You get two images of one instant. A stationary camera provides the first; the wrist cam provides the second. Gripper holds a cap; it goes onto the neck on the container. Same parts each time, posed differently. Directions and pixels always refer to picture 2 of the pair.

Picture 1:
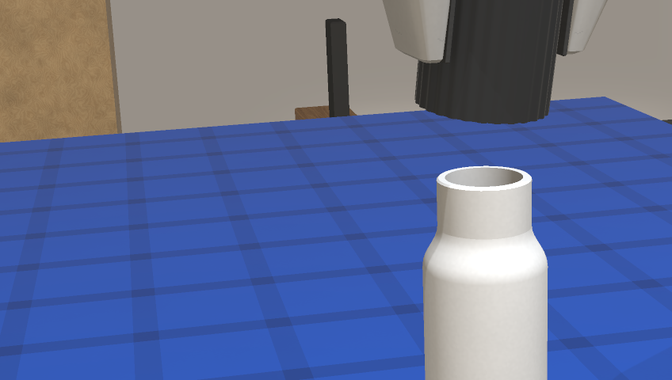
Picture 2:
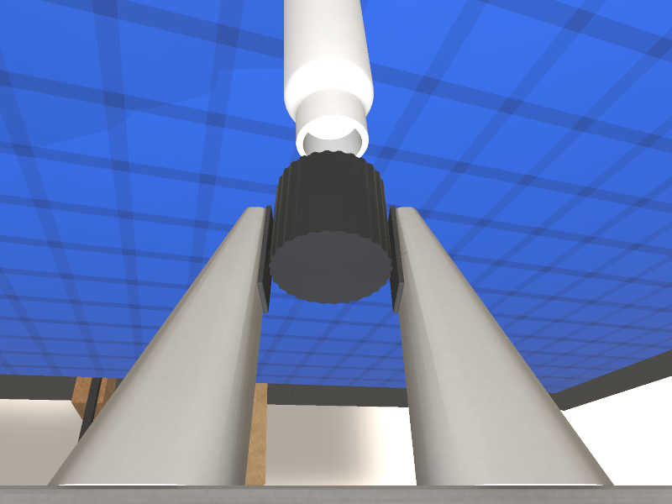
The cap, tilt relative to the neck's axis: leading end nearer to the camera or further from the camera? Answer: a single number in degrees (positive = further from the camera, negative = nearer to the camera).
+7

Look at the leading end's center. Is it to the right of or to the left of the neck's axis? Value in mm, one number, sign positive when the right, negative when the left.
-1

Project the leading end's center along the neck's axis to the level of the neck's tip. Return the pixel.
x=327, y=151

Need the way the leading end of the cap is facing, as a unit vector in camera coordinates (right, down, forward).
[0.00, -0.78, 0.62]

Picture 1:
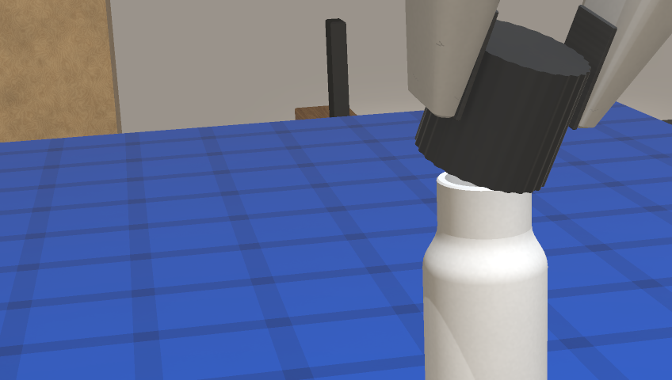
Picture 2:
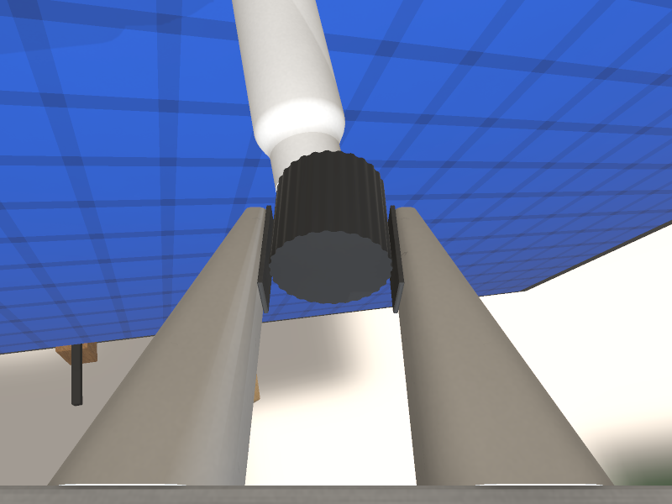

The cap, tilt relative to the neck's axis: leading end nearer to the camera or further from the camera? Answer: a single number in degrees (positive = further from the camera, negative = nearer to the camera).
+19

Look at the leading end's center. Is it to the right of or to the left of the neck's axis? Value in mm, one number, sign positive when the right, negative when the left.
+4

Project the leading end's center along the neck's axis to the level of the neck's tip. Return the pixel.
x=326, y=175

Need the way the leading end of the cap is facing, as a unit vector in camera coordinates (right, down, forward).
[0.00, -0.78, 0.62]

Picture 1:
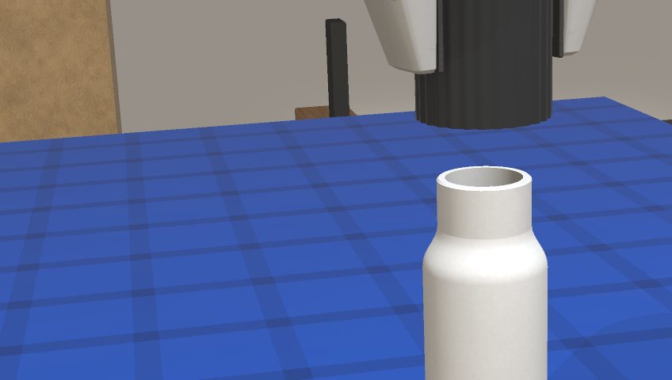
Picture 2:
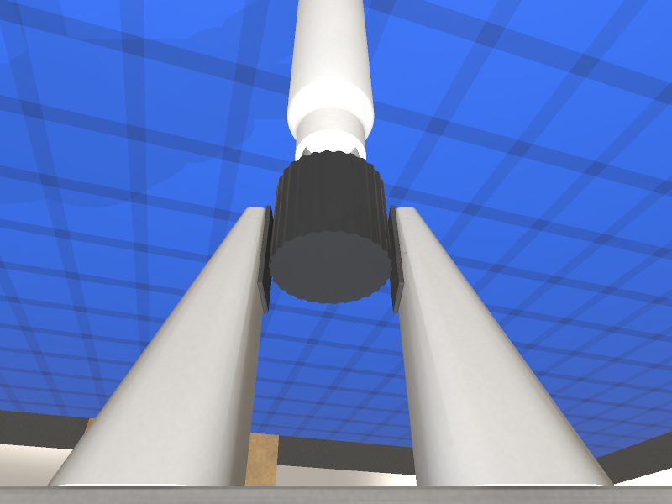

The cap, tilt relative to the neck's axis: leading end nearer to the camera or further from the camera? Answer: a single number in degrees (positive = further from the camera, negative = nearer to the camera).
0

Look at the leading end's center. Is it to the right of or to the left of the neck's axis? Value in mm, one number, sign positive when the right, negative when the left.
0

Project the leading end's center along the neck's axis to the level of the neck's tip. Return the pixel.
x=330, y=159

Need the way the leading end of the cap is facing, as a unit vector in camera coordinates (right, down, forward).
[0.00, -0.78, 0.62]

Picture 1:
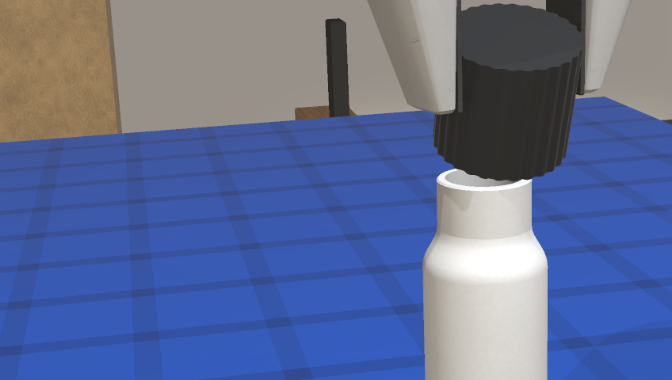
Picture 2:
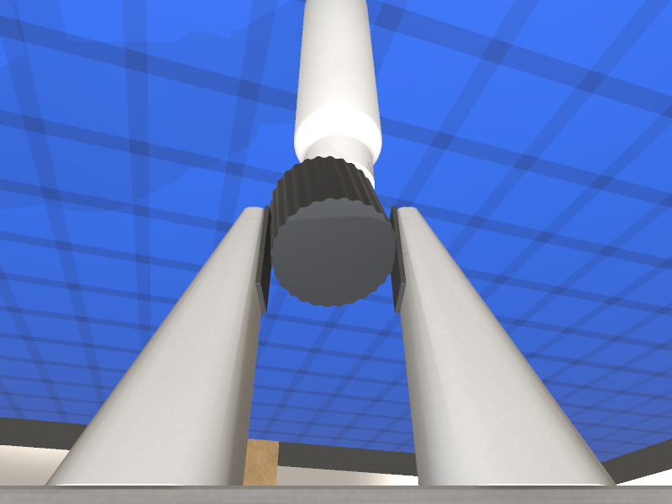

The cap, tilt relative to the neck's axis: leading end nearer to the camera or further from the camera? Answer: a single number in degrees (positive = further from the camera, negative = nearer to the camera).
+20

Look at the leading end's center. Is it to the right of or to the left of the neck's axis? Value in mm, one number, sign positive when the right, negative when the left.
-4

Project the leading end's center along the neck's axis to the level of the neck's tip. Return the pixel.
x=323, y=188

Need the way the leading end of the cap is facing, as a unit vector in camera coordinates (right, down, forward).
[-0.11, -0.51, 0.85]
